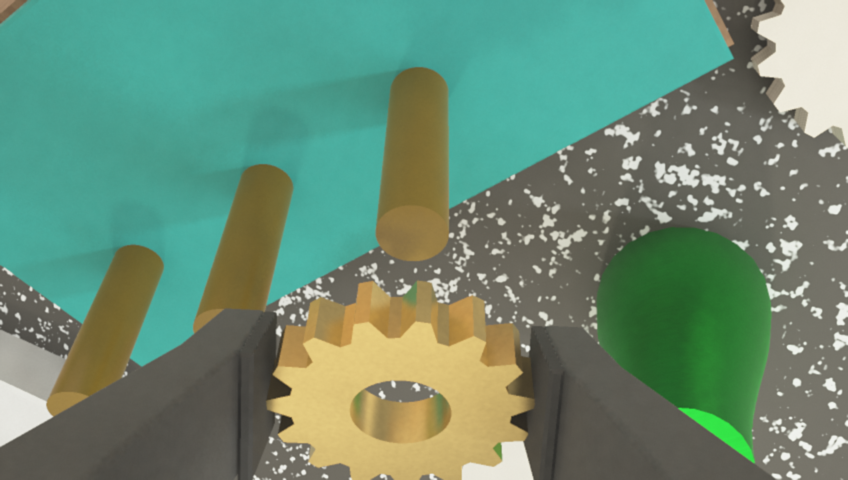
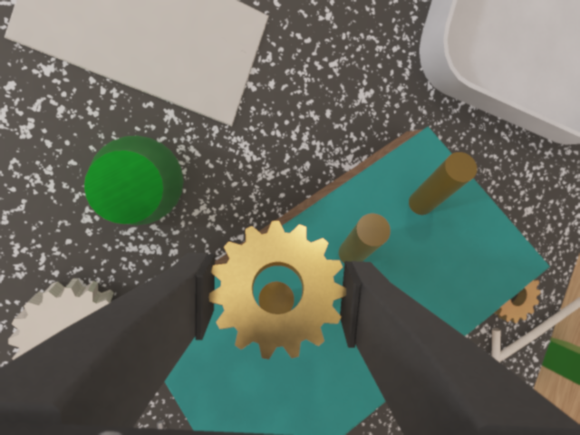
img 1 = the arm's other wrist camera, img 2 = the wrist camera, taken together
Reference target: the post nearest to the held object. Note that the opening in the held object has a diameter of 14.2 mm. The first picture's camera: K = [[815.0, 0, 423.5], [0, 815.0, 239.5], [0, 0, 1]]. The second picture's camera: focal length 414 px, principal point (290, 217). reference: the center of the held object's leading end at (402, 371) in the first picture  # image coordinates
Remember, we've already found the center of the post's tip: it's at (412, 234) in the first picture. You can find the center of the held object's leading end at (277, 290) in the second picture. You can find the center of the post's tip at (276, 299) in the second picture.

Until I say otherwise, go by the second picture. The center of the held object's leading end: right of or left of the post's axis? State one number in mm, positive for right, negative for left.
0.4
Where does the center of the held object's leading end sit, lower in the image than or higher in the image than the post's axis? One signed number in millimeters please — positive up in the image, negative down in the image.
0.2
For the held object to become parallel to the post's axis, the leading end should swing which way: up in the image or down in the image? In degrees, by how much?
0 degrees
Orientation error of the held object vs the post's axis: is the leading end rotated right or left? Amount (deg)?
0 degrees
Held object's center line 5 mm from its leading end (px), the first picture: (401, 399)
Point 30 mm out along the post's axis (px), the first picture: (405, 366)
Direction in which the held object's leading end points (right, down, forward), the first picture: [0.02, -0.65, 0.76]
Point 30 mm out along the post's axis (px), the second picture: (276, 291)
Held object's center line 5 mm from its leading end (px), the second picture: (277, 288)
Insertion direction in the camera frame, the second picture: [-0.03, 0.27, 0.96]
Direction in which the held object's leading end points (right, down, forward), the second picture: [-0.03, 0.27, 0.96]
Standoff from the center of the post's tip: 30.8 mm
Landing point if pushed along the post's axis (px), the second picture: (277, 298)
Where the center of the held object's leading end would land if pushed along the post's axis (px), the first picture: (410, 234)
